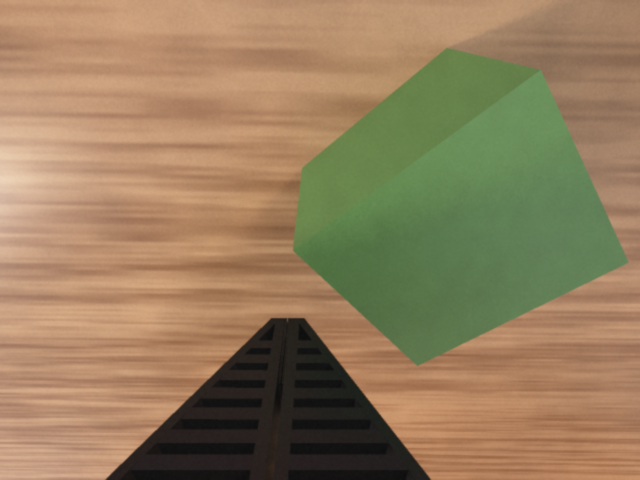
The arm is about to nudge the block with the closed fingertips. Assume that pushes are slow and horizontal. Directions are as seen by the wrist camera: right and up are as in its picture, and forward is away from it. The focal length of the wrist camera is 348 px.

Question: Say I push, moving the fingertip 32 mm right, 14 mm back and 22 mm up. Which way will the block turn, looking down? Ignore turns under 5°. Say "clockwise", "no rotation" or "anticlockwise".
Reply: no rotation

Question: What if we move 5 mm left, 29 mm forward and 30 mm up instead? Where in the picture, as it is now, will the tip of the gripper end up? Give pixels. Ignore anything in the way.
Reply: (283, 245)

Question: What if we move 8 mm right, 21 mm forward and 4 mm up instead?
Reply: (313, 308)
